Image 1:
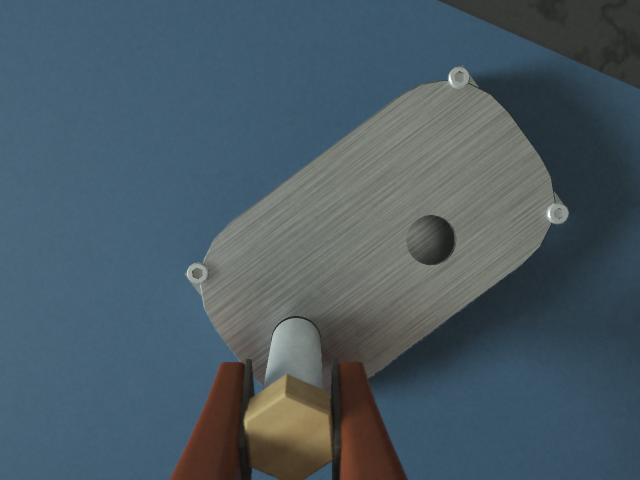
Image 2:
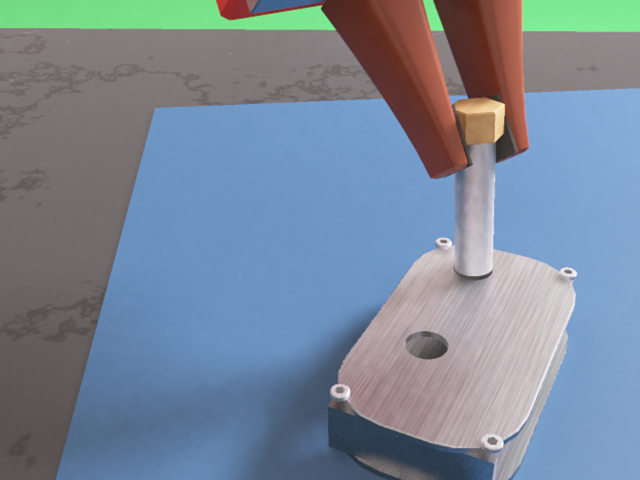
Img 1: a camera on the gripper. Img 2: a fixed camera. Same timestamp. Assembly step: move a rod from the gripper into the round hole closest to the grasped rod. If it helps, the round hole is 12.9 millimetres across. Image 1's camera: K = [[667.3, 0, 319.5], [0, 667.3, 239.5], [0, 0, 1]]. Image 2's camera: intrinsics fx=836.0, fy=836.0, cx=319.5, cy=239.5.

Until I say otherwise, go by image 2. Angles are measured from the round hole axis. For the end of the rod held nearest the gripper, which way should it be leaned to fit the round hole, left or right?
right
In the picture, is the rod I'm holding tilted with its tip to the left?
No
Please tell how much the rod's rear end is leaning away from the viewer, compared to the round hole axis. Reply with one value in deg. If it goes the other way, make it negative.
5
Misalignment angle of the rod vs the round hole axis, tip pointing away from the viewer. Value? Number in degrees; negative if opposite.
-5
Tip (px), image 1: (296, 341)
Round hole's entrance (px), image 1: (296, 341)
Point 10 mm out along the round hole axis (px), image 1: (295, 349)
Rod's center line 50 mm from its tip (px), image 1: (290, 427)
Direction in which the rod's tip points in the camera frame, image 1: [-0.02, -0.16, 0.99]
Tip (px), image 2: (473, 266)
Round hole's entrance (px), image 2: (472, 269)
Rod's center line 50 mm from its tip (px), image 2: (475, 122)
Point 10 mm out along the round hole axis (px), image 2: (475, 243)
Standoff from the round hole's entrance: 0.9 mm
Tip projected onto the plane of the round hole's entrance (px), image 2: (472, 269)
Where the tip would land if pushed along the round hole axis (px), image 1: (296, 340)
